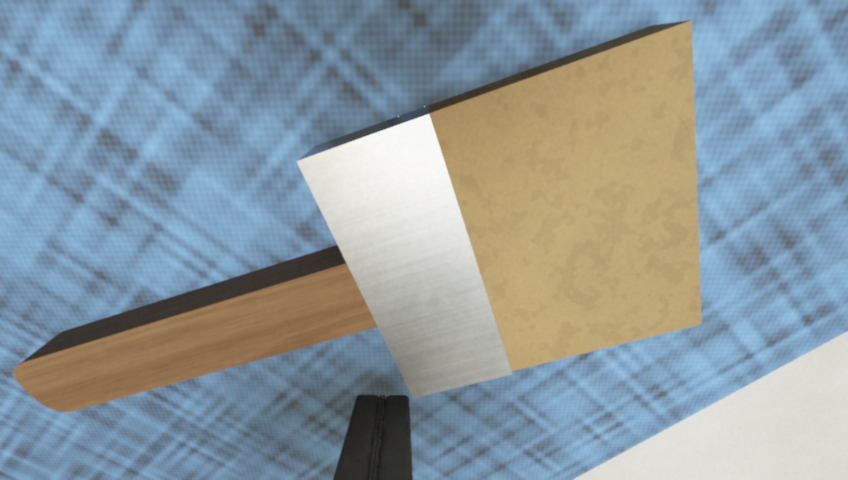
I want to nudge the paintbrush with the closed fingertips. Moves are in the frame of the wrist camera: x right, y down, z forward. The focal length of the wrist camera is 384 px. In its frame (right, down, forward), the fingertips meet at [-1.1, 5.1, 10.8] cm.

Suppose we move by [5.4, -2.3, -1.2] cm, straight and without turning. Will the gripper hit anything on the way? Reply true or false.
true
